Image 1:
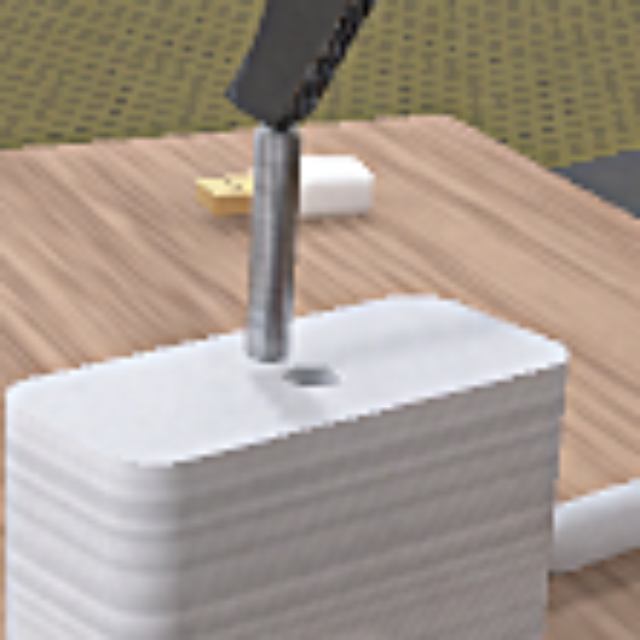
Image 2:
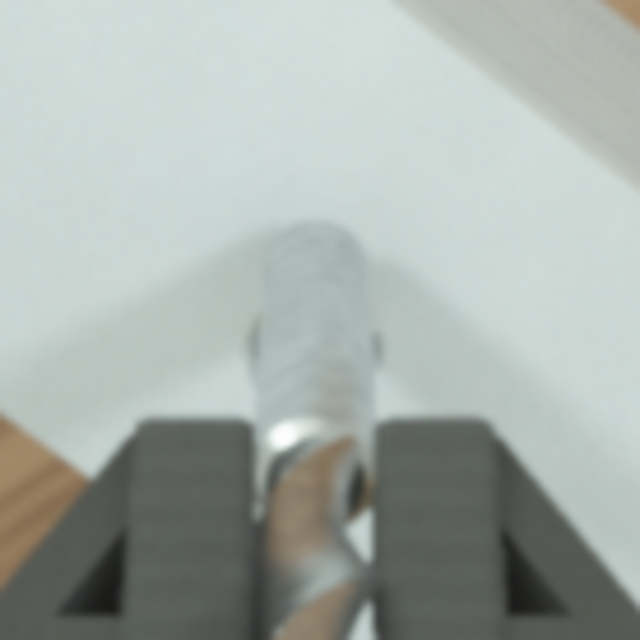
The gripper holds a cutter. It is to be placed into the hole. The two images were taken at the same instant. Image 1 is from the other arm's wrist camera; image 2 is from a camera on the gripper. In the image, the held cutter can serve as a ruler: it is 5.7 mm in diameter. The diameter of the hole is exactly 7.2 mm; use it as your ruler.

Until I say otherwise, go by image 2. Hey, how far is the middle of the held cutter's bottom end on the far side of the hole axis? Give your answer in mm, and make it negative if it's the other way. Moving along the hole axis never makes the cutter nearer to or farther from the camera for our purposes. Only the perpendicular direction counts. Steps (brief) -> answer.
Image 2: leading end at (316, 266), hole at (314, 357)
Image 1: leading end at (267, 357), hole at (313, 376)
Let g be the gap along the axis, d the offset away from image 2's camera, and s the offset to the right in image 2
s ≈ -0.5 mm
In image 2 it looks -4.9 mm out along the axis: 0.37 g + 0.93 d = -4.9
In image 1 it looks 2.1 mm out along the axis: 0.94 g - 0.11 d + 0.32 s = 2.1
Solving: g = 1.7 mm, d = -5.9 mm
=> -5.9

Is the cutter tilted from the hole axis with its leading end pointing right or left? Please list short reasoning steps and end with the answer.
Leading end at (316, 266)
30 mm back along its center line: (315, 495)
If it were straight, that would be at (285, 494)
The difference has a component of 30.5 px right
At about 22.91 px/mm, that's 30.5 / 22.91 = 1.3 mm
Its tail end leans asin(1.3 / 30) = 2° that way, so its leading end points left
=> left
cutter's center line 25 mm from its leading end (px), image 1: (277, 156)
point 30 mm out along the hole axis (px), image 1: (324, 136)
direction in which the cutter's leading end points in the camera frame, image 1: [-0.03, 0.91, 0.41]
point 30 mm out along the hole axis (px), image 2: (283, 599)
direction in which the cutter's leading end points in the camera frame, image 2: [0.00, -0.33, 0.95]
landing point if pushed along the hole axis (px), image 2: (317, 255)
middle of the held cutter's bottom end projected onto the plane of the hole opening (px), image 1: (266, 370)

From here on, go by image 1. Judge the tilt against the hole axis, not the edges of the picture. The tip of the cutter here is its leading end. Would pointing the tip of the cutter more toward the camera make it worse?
Yes

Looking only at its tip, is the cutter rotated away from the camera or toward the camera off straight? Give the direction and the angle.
Toward the camera, 2°
